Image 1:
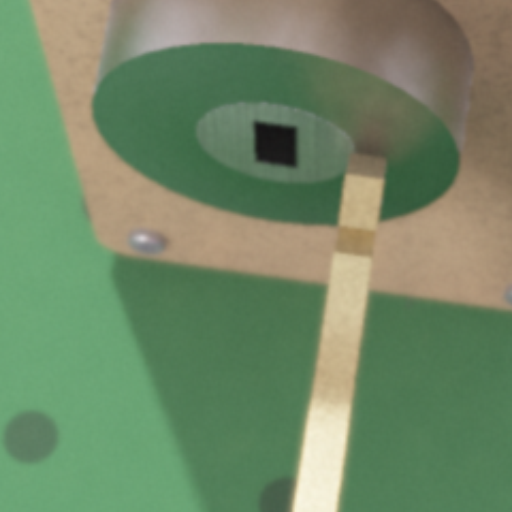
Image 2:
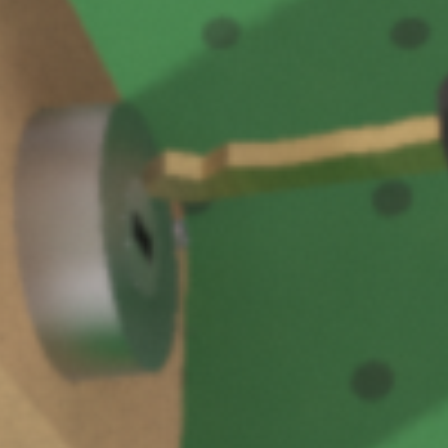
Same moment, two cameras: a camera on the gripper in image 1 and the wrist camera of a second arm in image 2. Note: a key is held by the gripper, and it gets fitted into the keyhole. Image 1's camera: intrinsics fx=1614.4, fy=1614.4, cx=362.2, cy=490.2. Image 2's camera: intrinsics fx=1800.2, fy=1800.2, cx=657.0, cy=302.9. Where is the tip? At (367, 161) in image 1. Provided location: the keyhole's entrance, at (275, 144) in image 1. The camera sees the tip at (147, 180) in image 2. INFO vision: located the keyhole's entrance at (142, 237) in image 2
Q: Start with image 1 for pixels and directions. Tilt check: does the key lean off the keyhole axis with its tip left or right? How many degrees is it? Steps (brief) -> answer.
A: Tip at (367, 161)
20 mm back along its center line: (331, 403)
If it were straight, that would be at (331, 408)
The difference has a component of 0.6 px left
At about 13.77 px/mm, that's 0.6 / 13.77 = 0.0 mm
Its back end leans asin(0.0 / 20) = 0° that way
Answer: 0°
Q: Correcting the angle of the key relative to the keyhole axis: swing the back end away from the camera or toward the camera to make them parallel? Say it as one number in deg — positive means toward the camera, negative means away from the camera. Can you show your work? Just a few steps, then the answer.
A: Tip at (367, 161)
20 mm back along its center line: (331, 403)
If it were straight, that would be at (331, 408)
The difference has a component of 4.4 px toward the camera
At about 4.35 px/mm, that's 4.4 / 4.35 = 1.0 mm
Its back end leans asin(1.0 / 20) = 3° that way, so its tip points away from the camera
Answer: -3
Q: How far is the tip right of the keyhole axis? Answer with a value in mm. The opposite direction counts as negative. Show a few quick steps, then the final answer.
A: Tip at (367, 161), keyhole at (275, 144)
Gap along the axis ≈ 0.2 mm
Pushed straight in, it lands at (368, 159)
Its miss has a component of 93.3 px right
Scale that way ≈ 13.16 px/mm
Offset = 93.3 / 13.16 = 7.1 mm
Answer: 7.1
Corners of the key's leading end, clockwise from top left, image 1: (350, 152), (386, 158), (384, 170), (349, 165)
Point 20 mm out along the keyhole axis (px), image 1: (235, 391)
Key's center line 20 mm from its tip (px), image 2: (335, 156)
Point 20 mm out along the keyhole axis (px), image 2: (335, 219)
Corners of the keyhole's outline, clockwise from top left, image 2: (133, 207), (151, 239), (150, 267), (131, 235)
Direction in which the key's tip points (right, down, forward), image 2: [-0.99, 0.12, 0.03]
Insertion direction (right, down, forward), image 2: [-1.00, 0.10, -0.01]
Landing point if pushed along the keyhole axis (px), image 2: (145, 180)
